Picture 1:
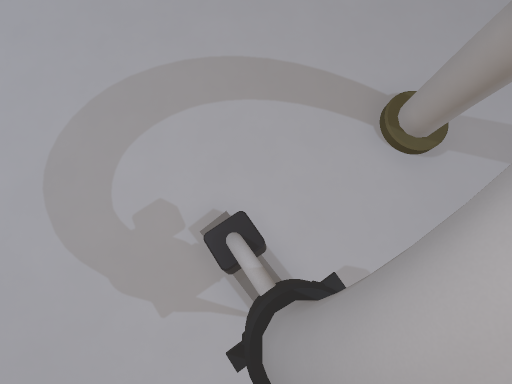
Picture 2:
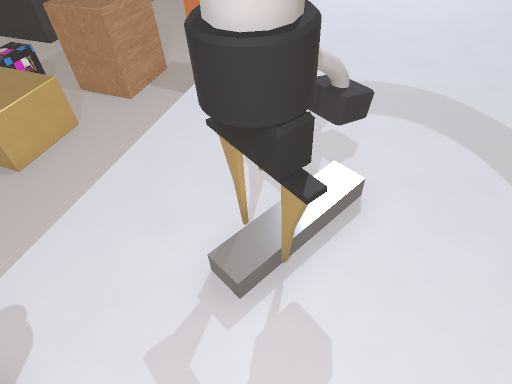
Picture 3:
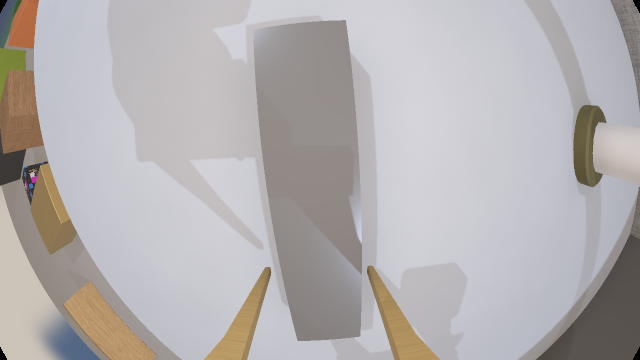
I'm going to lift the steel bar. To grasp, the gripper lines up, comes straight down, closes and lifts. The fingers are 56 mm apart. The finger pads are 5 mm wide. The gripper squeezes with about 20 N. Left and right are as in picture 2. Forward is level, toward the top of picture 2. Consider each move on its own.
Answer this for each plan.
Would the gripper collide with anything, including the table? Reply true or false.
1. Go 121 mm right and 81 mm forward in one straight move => true
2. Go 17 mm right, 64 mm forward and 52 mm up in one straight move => true
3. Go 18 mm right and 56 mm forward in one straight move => true
